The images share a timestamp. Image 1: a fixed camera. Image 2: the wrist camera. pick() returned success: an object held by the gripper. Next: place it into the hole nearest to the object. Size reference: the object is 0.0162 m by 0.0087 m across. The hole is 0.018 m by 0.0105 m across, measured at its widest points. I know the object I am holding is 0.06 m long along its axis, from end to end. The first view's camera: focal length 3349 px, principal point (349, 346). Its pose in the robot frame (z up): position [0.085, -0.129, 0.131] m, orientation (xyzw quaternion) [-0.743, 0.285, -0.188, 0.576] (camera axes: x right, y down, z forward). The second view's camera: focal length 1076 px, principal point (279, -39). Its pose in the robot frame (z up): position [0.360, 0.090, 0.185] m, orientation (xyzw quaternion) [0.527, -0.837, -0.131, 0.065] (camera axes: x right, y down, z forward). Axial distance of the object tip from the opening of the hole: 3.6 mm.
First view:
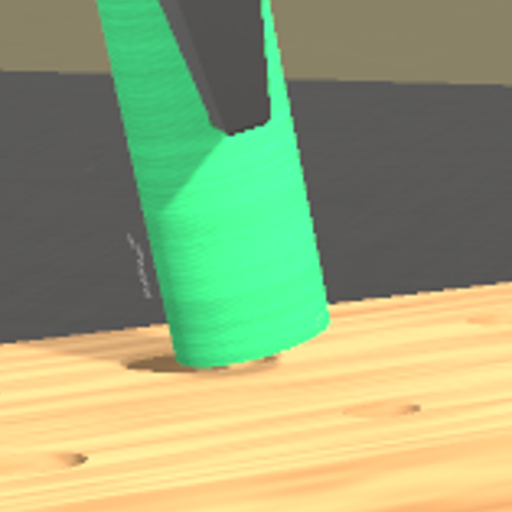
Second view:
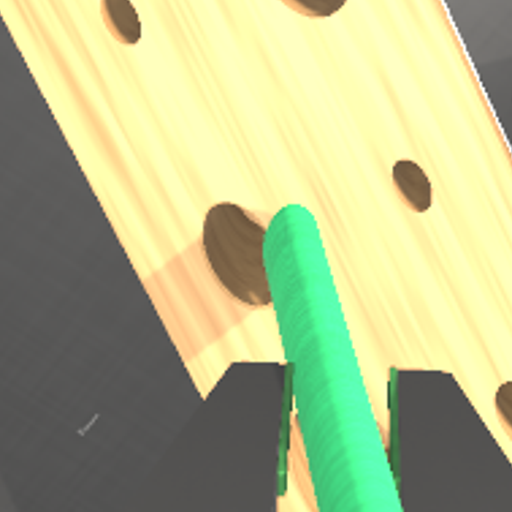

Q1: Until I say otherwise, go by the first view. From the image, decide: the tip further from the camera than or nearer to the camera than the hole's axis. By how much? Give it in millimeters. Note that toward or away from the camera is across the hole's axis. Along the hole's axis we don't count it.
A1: nearer, 6.9 mm
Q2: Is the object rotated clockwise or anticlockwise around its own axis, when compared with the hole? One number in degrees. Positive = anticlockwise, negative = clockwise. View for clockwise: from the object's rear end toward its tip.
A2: -26.1
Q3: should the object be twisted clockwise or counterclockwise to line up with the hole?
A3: counterclockwise
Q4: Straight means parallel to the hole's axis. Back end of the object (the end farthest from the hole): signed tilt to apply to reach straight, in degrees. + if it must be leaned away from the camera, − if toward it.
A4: 17.0°
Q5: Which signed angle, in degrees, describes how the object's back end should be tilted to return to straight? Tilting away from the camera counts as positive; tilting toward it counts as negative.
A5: +17.0°
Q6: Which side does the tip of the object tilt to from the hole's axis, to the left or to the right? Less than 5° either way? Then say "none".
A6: right
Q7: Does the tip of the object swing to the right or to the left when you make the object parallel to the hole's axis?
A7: left
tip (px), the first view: (253, 339)
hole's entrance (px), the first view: (201, 358)
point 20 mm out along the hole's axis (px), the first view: (206, 166)
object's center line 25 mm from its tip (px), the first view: (207, 117)
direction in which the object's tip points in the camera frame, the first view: [0.16, 0.87, 0.47]
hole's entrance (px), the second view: (241, 256)
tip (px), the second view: (291, 246)
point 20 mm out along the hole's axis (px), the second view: (225, 324)
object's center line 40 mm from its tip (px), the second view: (350, 478)
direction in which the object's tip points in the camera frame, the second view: [-0.16, -0.44, 0.88]
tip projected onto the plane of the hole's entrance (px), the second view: (292, 236)
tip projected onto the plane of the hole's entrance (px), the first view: (252, 373)
